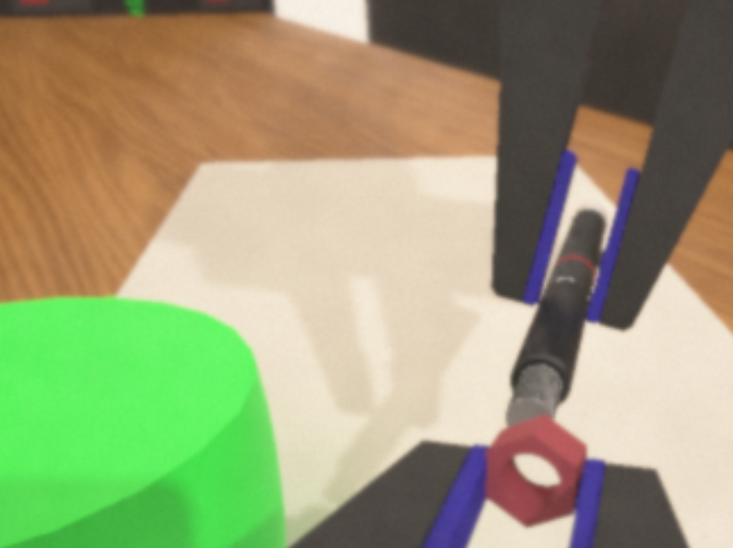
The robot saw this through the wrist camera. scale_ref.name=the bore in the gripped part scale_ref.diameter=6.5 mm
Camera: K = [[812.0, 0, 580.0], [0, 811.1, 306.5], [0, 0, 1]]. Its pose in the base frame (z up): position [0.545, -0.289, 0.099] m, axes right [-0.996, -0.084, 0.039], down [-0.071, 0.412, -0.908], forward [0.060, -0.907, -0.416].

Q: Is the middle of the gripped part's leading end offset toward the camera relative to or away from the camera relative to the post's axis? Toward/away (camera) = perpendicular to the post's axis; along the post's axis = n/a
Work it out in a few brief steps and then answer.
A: Leading end at [543, 458], post at [528, 420]
Gap along the axis ≈ 9.6 mm
Pushed straight on, it lands at [552, 418]
Its miss has a component of 7.8 px toward the camera
Scale that way ≈ 7.47 px/mm
Offset = 7.8 / 7.47 = 1.0 mm
Answer: Toward

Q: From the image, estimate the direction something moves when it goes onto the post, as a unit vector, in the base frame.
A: [0.00, -1.00, -0.10]

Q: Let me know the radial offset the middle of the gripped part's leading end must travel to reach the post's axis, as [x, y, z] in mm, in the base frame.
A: [2.9, 0.0, -0.5]

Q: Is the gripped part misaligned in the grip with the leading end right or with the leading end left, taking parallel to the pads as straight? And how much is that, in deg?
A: 7° right
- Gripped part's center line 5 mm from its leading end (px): [530, 482]
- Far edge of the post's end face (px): [523, 440]
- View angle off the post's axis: 28°
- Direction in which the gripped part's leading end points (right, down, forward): [0.22, -0.31, 0.92]
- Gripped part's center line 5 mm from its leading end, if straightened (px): [537, 483]
